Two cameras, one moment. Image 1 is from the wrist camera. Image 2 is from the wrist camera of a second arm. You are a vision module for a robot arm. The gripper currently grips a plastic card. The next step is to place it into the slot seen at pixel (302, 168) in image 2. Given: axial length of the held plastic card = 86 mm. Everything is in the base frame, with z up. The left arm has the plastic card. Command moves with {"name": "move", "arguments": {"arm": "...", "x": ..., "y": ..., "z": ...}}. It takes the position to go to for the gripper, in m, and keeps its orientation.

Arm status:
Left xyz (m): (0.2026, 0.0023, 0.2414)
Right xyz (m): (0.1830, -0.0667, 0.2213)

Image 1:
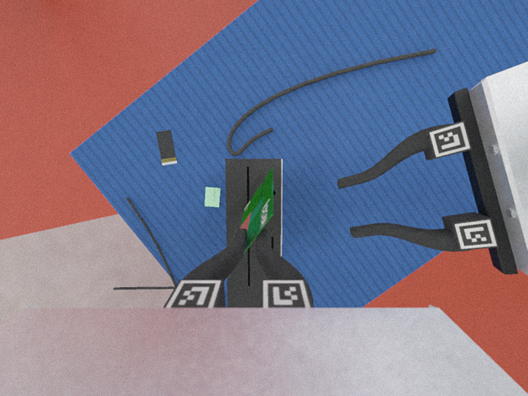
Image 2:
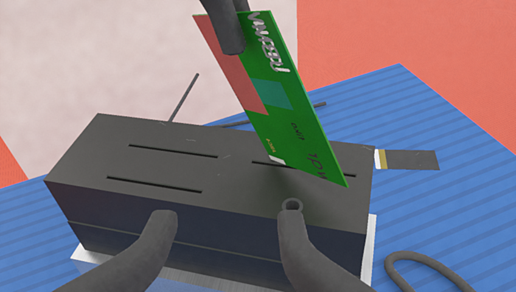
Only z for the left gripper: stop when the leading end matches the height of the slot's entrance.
{"name": "move", "arguments": {"arm": "left", "x": 0.2026, "y": 0.0023, "z": 0.2323}}
